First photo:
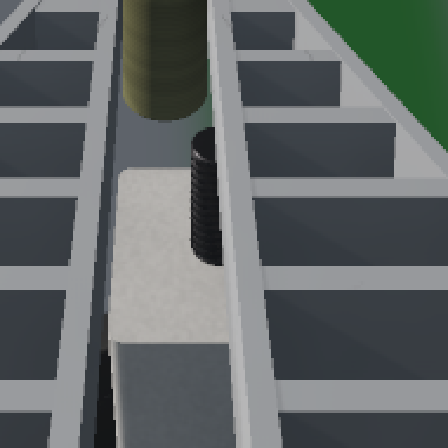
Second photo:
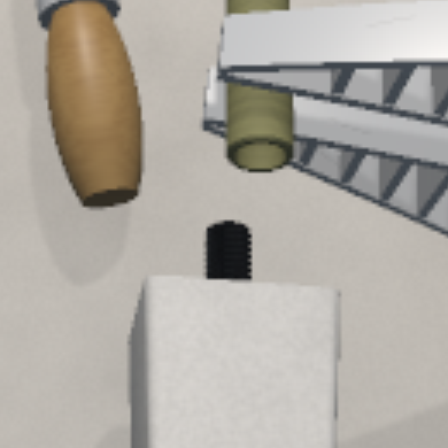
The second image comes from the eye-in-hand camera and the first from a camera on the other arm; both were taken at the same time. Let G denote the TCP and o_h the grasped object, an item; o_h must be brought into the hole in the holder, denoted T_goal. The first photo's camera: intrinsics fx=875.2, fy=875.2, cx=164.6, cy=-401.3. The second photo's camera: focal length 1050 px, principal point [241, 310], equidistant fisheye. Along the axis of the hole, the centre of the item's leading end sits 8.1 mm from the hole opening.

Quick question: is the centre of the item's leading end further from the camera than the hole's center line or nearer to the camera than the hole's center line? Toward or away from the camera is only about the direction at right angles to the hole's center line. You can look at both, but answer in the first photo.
Further

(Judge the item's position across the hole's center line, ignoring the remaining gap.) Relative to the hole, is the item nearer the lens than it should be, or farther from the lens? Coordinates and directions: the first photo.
Farther

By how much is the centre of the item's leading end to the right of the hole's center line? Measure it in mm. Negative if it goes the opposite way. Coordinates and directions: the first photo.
5.7

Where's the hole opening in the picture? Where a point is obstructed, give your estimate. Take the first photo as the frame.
[165, 94]

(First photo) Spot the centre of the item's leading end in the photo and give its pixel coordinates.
[217, 143]

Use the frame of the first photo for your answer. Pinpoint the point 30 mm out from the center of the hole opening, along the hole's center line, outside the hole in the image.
[165, 349]

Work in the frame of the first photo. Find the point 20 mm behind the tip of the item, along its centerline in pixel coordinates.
[216, 307]

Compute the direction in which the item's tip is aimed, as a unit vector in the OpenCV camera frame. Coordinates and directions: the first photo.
[0.00, -0.99, -0.10]

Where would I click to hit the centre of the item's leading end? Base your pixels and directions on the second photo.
[228, 230]

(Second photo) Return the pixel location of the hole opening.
[260, 156]

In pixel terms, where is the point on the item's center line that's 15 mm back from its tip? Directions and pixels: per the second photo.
[228, 339]

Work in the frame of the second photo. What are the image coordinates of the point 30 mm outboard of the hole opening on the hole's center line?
[263, 379]

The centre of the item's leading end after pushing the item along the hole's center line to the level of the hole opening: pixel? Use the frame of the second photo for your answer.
[228, 176]

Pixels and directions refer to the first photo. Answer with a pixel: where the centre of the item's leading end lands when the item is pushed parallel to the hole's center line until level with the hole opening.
[217, 75]
